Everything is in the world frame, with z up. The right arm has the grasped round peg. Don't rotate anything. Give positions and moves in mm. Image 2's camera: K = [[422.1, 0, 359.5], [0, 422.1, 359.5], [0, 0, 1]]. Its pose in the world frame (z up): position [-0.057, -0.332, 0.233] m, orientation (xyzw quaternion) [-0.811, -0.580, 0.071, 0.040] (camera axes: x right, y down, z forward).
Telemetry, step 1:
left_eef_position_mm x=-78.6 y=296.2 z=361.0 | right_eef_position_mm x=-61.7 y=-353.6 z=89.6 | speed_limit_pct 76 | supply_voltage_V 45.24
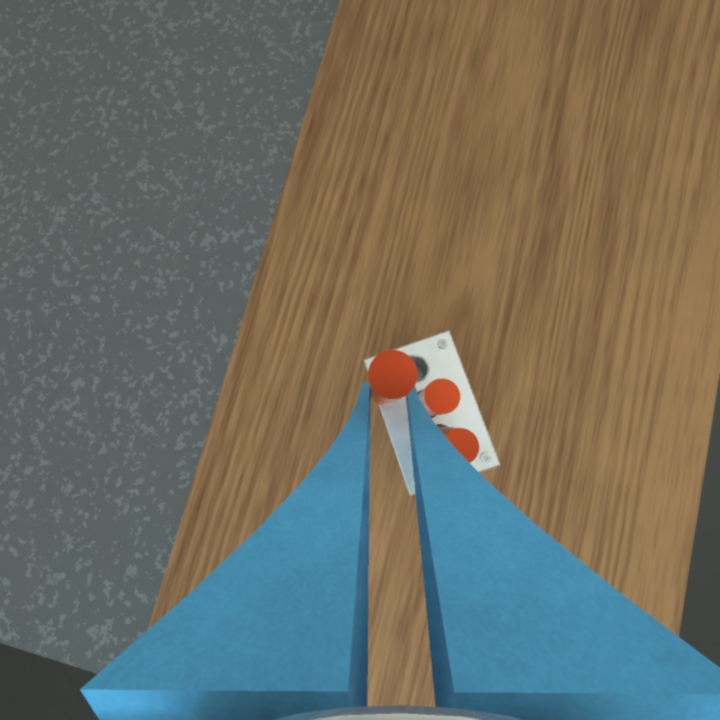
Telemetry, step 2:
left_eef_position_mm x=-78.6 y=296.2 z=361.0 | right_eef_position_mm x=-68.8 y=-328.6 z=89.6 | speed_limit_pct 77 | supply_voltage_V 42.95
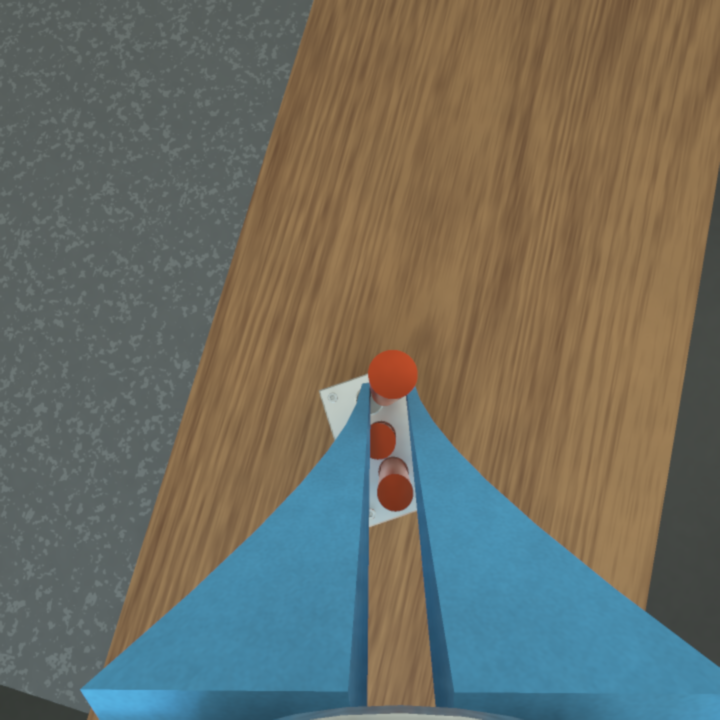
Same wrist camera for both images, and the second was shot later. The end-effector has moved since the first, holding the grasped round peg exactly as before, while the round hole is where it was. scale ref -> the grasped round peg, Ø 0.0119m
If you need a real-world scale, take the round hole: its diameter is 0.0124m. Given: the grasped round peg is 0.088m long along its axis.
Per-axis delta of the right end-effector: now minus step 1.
x=-7.1 y=25.0 z=0.0
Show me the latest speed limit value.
77%
